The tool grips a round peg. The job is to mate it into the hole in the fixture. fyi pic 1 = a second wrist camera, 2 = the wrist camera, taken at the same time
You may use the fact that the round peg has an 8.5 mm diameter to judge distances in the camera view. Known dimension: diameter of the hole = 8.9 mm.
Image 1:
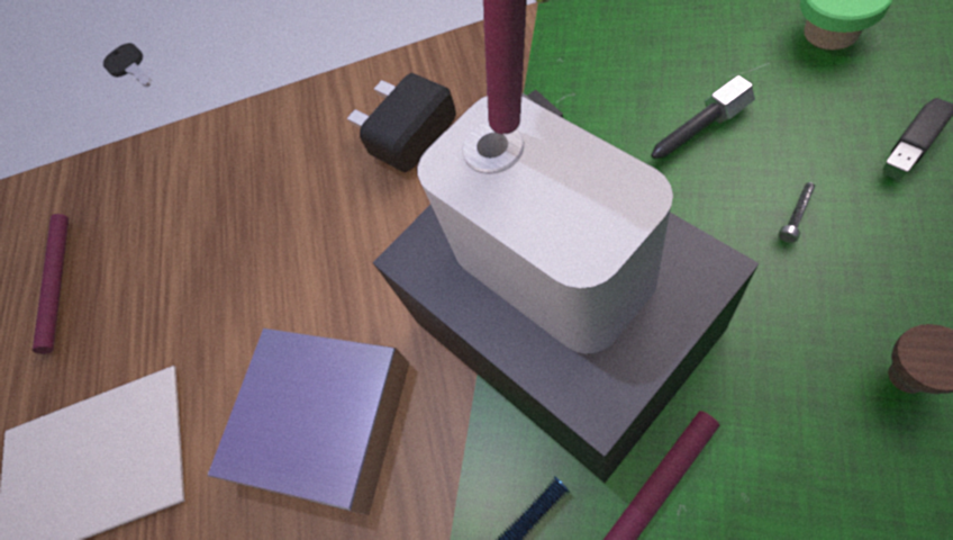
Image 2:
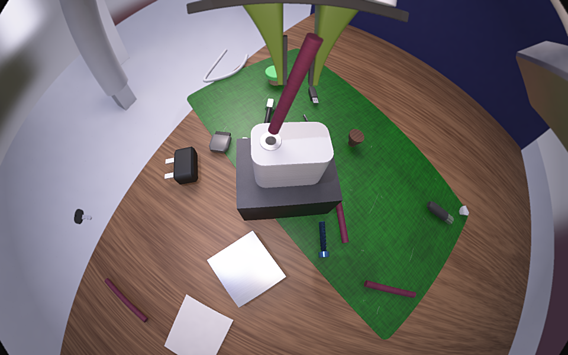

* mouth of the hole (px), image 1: (492, 145)
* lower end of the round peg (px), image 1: (504, 120)
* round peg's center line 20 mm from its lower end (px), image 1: (504, 72)
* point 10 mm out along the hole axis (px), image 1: (485, 120)
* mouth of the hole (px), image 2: (270, 140)
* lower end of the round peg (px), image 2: (273, 130)
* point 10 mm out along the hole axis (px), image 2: (270, 132)
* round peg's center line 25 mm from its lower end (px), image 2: (282, 108)
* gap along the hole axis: 7.4 mm
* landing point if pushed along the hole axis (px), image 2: (273, 135)
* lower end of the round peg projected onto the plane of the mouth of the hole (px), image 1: (508, 138)
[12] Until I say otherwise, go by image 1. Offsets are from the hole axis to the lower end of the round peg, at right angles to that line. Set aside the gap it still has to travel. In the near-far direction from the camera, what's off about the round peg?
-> It's too far from the camera.
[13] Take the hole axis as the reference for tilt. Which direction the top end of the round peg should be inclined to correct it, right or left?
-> It should be inclined to the left.
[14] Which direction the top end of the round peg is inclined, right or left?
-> It is inclined to the right.
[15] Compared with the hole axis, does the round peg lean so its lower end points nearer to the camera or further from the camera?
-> further
